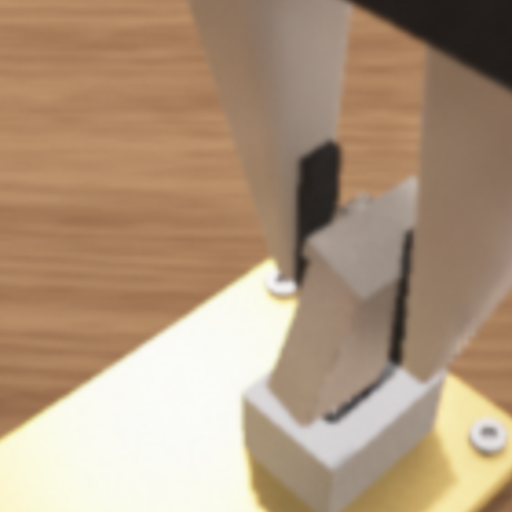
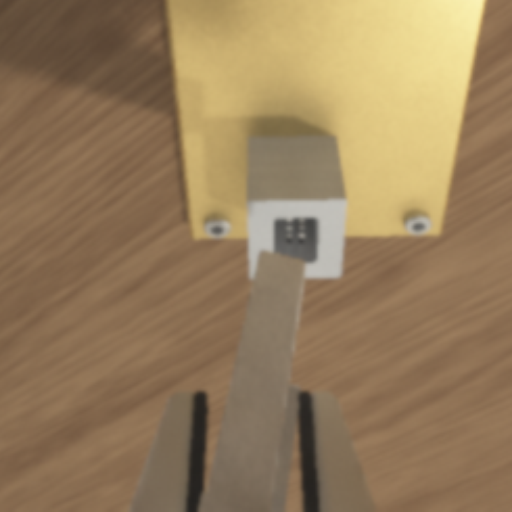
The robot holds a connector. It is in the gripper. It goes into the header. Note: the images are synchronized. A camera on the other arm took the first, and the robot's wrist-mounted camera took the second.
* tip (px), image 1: (322, 382)
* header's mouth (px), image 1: (345, 381)
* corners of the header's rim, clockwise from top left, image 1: (288, 392), (357, 338), (400, 370), (332, 427)
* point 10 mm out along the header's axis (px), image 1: (350, 327)
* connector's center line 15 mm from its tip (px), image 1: (356, 308)
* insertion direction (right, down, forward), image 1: [0.03, 0.79, 0.61]
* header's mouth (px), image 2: (296, 241)
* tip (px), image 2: (280, 277)
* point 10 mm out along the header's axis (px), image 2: (300, 309)
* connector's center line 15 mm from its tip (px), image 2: (256, 409)
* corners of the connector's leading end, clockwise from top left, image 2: (259, 247), (307, 260), (300, 305), (255, 293)
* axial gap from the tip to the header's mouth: 9.8 mm
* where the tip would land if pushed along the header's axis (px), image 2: (277, 211)
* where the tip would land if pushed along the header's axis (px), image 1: (318, 433)

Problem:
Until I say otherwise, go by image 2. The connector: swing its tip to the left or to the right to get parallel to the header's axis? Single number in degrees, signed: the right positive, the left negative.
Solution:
-13

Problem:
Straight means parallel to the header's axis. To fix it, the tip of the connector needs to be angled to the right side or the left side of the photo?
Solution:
It needs to be angled to the left side.

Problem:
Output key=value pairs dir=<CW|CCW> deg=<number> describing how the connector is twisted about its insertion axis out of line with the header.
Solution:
dir=CW deg=4

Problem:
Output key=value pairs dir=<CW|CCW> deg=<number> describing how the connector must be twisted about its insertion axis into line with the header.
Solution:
dir=CCW deg=4

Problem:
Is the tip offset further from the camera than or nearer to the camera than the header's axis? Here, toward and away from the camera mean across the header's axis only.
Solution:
nearer

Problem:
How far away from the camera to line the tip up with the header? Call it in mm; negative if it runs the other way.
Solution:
+7.6

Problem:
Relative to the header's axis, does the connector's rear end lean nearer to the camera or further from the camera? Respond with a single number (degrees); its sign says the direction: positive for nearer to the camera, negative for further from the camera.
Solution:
0

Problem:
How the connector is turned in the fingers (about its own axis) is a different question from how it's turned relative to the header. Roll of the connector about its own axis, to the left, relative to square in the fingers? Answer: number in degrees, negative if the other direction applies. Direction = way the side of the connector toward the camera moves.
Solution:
-3

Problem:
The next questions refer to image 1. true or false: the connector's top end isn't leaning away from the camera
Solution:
true

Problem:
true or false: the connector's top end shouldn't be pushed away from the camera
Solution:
false
